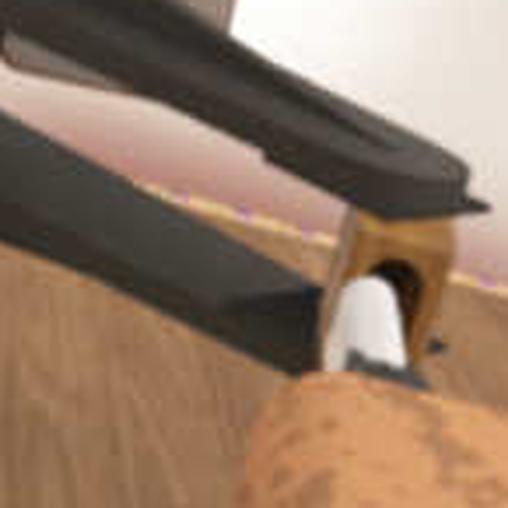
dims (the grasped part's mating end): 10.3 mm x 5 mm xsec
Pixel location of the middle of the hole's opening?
(386, 310)

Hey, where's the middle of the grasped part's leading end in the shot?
(358, 330)

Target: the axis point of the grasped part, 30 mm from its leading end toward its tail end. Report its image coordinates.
(372, 451)

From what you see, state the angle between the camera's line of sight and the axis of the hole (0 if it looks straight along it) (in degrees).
17.9 deg

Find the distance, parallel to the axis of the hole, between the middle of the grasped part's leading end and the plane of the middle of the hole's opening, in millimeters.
28.8 mm

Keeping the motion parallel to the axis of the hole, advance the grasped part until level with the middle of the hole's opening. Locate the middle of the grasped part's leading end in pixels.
(359, 241)

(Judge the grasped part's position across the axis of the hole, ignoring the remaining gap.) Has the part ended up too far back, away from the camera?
No

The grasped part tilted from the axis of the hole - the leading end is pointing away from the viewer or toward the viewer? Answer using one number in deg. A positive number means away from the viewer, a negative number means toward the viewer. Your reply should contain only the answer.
0.4

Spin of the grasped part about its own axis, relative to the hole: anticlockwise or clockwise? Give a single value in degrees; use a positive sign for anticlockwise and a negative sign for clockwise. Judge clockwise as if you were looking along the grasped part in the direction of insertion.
-0.4
